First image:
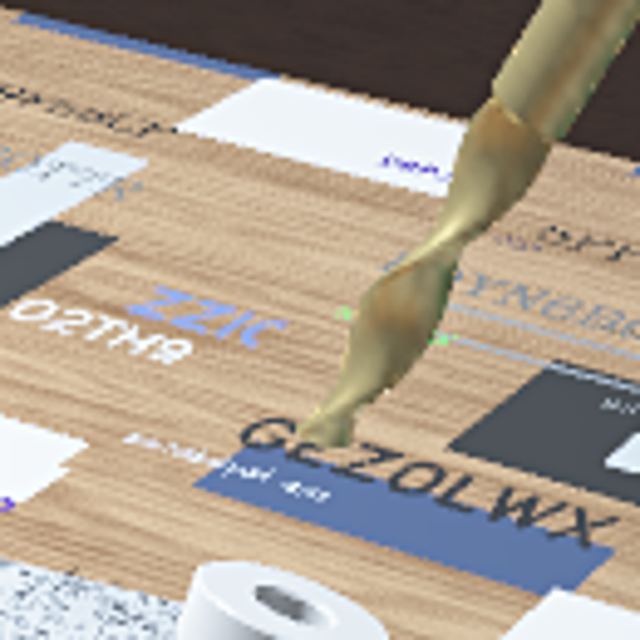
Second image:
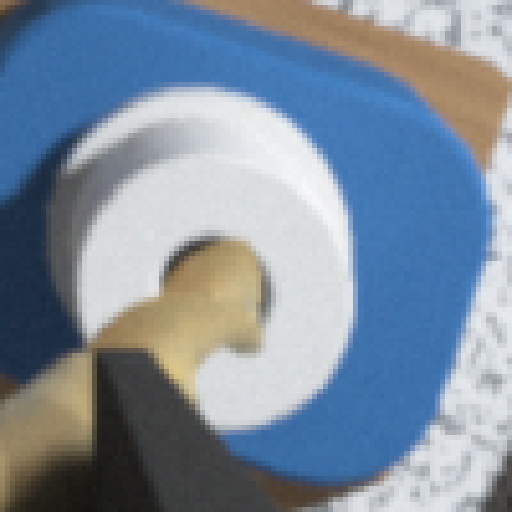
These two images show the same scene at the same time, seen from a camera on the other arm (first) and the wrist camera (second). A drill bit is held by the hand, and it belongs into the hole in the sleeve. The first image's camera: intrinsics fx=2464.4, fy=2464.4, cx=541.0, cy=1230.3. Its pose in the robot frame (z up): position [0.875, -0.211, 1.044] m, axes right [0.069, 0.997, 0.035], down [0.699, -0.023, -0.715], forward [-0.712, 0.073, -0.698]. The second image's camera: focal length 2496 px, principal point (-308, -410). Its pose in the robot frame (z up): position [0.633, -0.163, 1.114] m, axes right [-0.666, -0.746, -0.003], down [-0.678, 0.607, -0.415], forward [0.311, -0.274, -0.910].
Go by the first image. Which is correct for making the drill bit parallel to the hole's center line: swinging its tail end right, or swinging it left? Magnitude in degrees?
Left, 12.2 degrees

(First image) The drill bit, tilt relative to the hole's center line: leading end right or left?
Left

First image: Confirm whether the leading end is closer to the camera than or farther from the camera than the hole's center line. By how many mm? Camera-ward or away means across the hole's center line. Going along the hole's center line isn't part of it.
Closer, 4 mm

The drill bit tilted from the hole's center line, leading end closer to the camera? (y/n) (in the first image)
No

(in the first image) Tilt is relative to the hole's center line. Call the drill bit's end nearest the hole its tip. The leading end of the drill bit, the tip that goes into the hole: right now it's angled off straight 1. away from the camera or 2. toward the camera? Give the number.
1
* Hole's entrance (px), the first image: (295, 606)
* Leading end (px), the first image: (323, 436)
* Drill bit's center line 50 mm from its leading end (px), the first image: (586, 17)
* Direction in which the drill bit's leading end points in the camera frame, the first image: [-0.55, 0.60, 0.58]
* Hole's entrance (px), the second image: (212, 293)
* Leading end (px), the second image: (235, 293)
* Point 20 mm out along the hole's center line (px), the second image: (231, 357)
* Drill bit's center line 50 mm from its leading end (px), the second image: (50, 464)
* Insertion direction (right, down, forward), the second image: [0.14, 0.04, 0.99]
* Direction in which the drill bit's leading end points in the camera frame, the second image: [0.41, 0.06, 0.91]
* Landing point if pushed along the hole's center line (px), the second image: (217, 236)
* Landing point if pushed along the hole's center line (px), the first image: (265, 605)
